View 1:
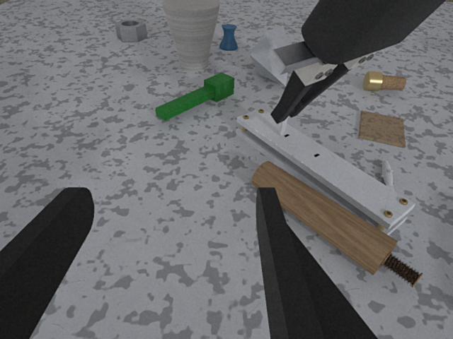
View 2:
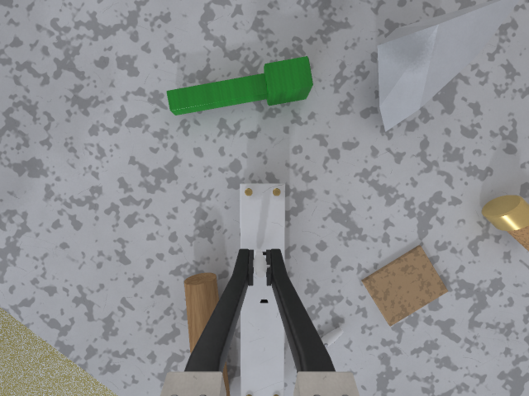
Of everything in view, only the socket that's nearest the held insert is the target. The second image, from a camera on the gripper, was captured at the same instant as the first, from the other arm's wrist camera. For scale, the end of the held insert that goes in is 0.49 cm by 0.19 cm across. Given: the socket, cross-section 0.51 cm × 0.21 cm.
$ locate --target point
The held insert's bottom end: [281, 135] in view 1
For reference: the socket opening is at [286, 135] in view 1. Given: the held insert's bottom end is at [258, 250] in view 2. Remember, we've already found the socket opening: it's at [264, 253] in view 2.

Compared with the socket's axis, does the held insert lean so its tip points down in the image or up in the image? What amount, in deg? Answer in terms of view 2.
Up, 0.1°

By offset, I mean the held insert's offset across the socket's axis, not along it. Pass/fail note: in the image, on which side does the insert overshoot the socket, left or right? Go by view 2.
Left

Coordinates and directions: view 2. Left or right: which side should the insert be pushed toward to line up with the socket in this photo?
right

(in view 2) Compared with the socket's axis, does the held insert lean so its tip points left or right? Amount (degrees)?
Left, 1.8°

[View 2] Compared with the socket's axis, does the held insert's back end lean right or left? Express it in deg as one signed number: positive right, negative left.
1.8

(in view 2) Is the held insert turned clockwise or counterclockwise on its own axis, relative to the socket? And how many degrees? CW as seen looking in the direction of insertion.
Unclear from this view: somewhere between 12.0° clockwise and 20.0° counterclockwise. I'd look again from closer, or from another side.

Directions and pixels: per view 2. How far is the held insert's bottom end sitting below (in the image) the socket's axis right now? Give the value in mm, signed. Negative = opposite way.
-2.4

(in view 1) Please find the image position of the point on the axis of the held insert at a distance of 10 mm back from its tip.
[283, 124]

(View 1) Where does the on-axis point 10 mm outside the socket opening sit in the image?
[288, 125]

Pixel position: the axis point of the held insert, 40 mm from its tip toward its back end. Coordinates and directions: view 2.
[260, 272]

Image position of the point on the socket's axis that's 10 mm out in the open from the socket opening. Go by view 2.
[264, 258]

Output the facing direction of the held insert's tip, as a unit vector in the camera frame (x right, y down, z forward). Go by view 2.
[-0.03, -0.03, 1.00]

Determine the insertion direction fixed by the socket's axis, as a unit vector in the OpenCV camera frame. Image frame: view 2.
[0.00, -0.03, 1.00]

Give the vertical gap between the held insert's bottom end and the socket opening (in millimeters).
0.6 mm

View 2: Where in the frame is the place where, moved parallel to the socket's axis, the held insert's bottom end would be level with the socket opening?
[258, 249]

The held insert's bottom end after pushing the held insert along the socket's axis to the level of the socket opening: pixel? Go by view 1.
[281, 135]

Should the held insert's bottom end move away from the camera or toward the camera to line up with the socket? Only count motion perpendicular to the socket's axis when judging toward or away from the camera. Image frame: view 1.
Away
